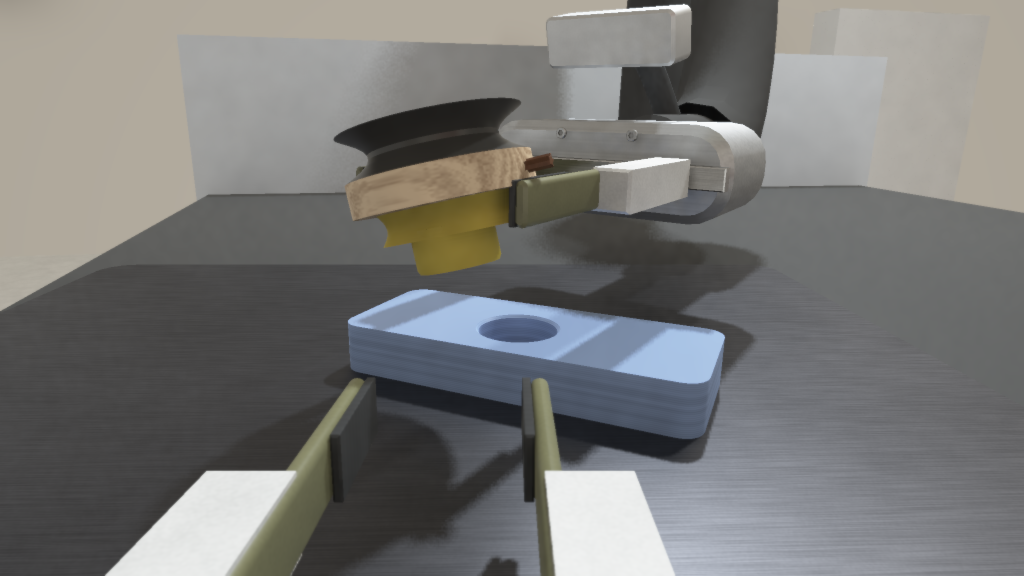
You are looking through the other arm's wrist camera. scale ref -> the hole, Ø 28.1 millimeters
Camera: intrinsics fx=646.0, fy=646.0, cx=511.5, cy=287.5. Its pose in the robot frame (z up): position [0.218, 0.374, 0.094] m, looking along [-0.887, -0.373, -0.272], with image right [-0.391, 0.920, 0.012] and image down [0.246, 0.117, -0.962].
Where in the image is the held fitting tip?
(460, 266)

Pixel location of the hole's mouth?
(517, 327)

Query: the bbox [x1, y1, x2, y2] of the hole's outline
[478, 315, 557, 341]

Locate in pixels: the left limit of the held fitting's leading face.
(421, 274)

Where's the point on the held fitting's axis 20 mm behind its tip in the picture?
(446, 203)

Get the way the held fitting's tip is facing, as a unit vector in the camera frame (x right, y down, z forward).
[0.21, 0.97, 0.13]

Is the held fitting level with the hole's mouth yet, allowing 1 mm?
No

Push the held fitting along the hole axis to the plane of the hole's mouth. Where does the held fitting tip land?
(461, 346)

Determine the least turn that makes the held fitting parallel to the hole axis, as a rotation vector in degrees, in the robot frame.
[-15, 3, 0]

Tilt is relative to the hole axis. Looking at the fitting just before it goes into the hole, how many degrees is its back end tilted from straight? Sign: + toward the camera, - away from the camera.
-9°

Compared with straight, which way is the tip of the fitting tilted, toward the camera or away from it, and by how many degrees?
Toward the camera, 9°

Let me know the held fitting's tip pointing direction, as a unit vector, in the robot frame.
[0.05, 0.26, -0.97]

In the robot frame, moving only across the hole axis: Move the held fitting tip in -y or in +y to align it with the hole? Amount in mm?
9.7 mm +y

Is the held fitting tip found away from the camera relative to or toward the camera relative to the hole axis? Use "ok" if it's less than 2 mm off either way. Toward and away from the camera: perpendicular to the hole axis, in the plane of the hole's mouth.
Toward

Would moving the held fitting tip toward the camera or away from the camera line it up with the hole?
Away

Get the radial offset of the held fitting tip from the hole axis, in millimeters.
26.7
